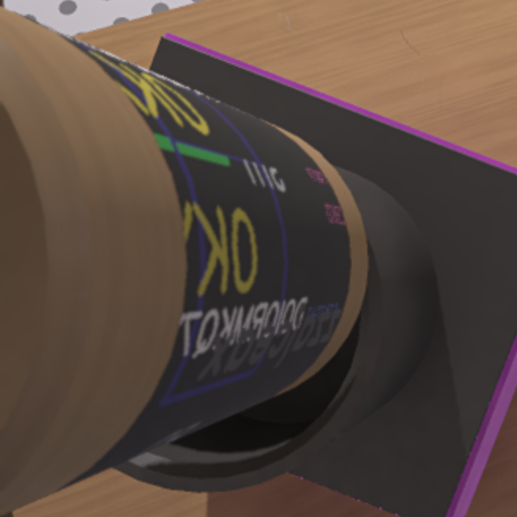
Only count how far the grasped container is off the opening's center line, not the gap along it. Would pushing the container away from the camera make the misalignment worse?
No
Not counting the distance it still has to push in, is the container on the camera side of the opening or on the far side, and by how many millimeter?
On the camera side, 8.5 mm.
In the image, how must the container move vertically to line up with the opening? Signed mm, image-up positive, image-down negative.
-8.3 mm
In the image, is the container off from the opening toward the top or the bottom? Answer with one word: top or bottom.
top
